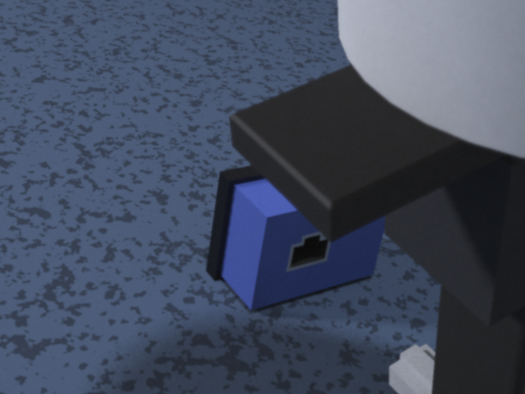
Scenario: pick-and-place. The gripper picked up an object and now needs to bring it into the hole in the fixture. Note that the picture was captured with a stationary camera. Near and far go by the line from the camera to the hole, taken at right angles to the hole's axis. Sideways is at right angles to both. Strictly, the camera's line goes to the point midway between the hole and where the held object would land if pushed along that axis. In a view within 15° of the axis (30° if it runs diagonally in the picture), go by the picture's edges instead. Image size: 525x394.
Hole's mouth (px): (309, 253)
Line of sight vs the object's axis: 62.5°
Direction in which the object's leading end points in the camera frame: [-0.50, -0.43, 0.75]
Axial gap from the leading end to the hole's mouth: 41.0 mm
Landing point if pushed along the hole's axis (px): (309, 266)
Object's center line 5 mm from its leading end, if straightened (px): (421, 377)

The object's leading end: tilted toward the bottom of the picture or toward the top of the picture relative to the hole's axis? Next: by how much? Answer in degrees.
Down, 0.7°

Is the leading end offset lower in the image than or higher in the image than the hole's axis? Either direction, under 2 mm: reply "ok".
Lower

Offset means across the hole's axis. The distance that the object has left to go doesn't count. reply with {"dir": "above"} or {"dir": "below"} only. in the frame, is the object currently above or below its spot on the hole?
{"dir": "below"}

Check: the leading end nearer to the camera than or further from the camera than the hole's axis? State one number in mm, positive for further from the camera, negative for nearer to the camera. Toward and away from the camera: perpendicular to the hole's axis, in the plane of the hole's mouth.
4.3

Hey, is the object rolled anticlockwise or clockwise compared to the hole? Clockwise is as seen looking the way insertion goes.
Anticlockwise
